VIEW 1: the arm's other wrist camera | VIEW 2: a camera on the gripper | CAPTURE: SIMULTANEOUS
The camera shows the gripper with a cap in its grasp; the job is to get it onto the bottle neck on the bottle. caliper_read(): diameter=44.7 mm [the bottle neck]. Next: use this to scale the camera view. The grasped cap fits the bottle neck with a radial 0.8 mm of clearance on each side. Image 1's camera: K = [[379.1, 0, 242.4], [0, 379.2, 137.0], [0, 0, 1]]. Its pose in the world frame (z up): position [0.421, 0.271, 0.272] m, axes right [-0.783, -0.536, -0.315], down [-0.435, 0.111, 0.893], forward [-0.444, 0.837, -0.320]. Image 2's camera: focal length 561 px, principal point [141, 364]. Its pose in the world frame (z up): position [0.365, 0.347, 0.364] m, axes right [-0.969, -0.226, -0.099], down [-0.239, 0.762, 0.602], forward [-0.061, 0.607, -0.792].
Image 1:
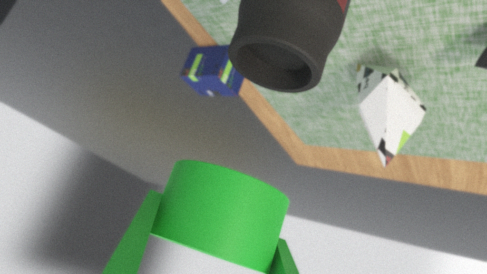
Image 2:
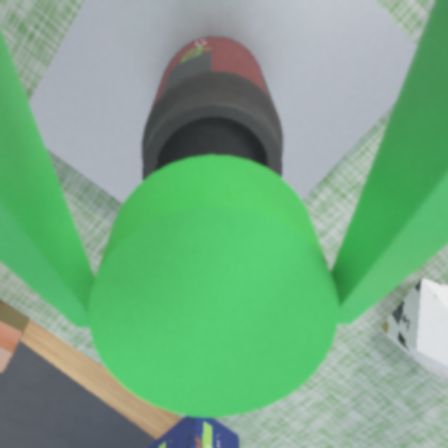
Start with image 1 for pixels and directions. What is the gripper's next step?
It's lined up and straight, so slide it straight on.
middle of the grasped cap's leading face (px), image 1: [231, 183]
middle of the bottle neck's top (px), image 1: [272, 68]
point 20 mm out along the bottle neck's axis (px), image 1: [259, 106]
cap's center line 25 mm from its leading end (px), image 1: [211, 243]
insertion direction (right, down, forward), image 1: [0.32, -0.89, 0.32]
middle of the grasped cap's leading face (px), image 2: [209, 259]
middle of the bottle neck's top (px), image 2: [211, 177]
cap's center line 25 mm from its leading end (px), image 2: [209, 315]
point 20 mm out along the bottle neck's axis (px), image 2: [211, 200]
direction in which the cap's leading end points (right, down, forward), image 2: [0.10, -0.60, 0.79]
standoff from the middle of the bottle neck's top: 57 mm
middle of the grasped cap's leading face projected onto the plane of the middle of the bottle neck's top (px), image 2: [210, 178]
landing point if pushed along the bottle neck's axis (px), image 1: [271, 68]
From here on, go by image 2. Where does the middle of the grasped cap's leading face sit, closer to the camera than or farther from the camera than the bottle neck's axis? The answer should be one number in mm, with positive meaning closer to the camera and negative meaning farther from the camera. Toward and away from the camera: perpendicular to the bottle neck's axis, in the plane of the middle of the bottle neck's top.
0
